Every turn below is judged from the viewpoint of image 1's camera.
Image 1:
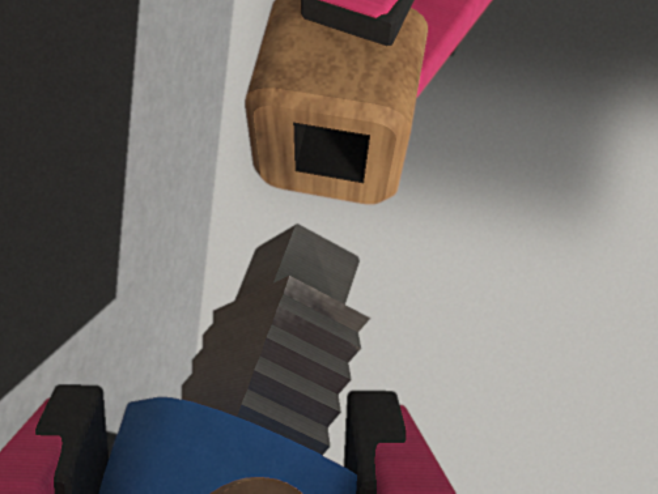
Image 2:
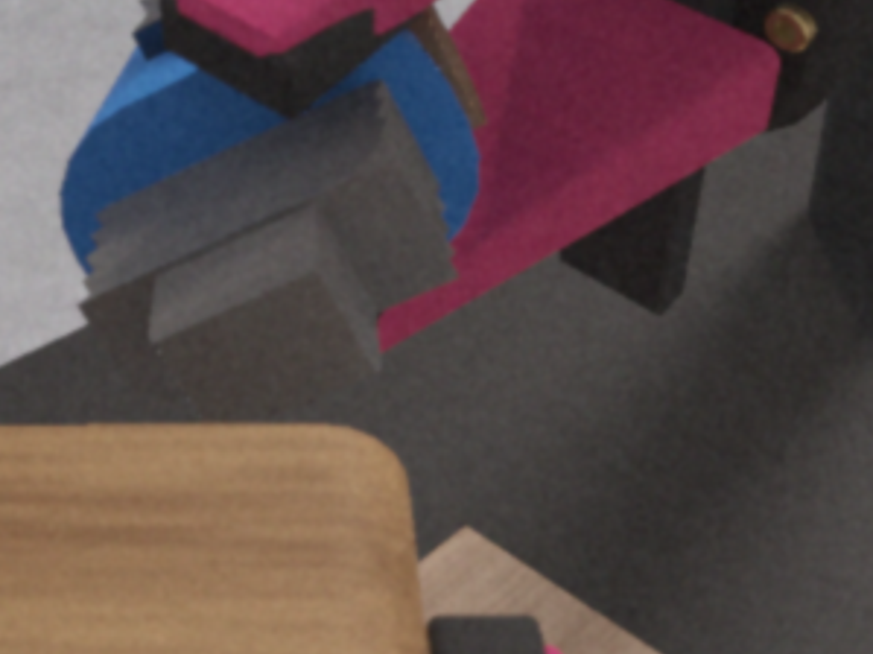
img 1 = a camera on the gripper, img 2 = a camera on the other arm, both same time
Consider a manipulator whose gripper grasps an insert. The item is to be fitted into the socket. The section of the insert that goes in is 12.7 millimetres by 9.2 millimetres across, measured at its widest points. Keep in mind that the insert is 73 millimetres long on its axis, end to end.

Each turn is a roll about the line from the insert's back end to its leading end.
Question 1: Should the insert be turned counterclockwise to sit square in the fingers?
yes

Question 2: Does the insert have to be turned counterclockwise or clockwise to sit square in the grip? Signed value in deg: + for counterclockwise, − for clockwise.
25

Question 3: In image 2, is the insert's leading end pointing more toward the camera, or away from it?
toward
